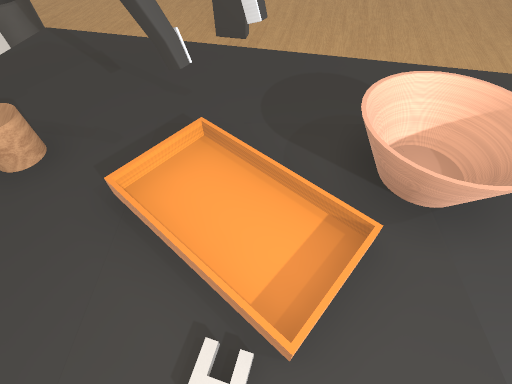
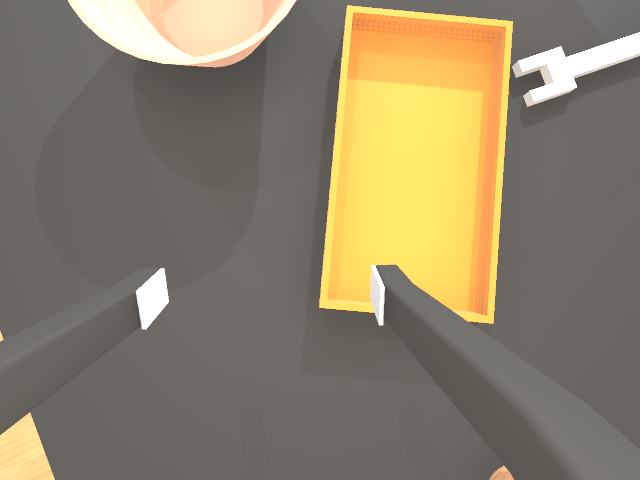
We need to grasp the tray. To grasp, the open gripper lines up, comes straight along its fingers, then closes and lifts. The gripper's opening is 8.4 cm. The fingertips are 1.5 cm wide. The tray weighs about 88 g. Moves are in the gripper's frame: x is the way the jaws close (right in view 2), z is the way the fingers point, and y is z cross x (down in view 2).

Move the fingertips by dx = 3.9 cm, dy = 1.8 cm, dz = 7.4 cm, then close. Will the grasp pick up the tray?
Yes

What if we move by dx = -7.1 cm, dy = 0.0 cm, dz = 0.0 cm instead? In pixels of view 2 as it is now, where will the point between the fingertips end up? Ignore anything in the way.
(96, 286)

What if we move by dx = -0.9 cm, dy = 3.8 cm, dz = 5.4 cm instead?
(267, 307)

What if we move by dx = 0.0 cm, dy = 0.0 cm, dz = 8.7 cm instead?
(284, 229)

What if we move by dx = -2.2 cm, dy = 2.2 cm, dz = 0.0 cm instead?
(219, 332)

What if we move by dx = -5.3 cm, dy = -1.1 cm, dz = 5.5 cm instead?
(181, 226)

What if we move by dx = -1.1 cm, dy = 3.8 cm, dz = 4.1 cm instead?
(261, 317)

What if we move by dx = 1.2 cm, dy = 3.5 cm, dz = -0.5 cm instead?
(299, 363)
